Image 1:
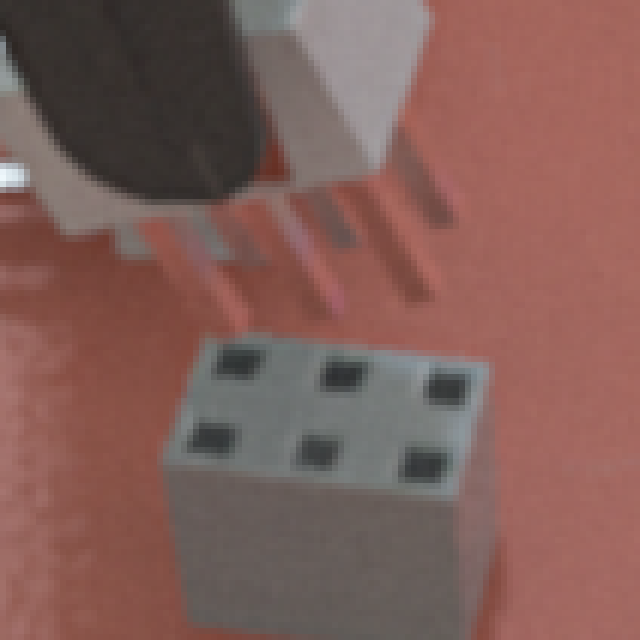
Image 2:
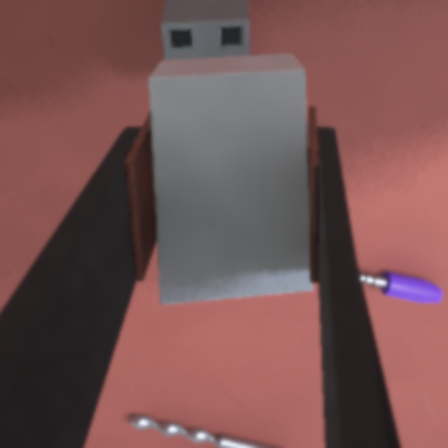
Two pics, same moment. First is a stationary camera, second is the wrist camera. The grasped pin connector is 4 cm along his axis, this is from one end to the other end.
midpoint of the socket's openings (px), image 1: (328, 409)
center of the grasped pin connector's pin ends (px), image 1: (340, 273)
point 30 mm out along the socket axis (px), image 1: (308, 215)
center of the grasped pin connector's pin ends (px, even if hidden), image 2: (230, 123)
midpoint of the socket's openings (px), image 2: (208, 80)
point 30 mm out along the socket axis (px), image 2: (204, 160)
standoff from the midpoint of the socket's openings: 16.5 mm
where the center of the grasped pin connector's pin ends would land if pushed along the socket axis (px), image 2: (230, 83)
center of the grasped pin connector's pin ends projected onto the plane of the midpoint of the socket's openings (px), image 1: (350, 377)
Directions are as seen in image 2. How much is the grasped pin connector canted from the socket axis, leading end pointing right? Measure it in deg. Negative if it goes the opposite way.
0
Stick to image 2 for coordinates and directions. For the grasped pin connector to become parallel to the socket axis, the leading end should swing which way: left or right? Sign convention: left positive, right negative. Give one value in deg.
0
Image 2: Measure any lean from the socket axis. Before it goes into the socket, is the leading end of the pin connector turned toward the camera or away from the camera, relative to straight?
away
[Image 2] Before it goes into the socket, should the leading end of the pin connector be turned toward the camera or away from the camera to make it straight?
toward
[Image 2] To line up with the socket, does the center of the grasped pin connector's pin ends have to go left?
yes
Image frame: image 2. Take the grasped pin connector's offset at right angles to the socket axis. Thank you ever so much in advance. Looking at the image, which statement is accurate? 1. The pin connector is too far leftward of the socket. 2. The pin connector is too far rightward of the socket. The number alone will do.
2
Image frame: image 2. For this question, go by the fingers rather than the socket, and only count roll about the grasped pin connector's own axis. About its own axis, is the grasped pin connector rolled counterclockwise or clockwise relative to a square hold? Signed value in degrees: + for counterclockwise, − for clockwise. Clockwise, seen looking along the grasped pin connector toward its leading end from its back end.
2
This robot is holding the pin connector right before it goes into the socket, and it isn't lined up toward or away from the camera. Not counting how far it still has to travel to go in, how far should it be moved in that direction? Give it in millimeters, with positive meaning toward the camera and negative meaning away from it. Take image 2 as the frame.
+0.9 mm
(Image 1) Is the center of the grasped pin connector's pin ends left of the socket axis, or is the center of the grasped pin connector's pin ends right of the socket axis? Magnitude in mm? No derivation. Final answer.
right, 2.8 mm
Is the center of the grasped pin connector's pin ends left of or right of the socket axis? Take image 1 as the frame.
right
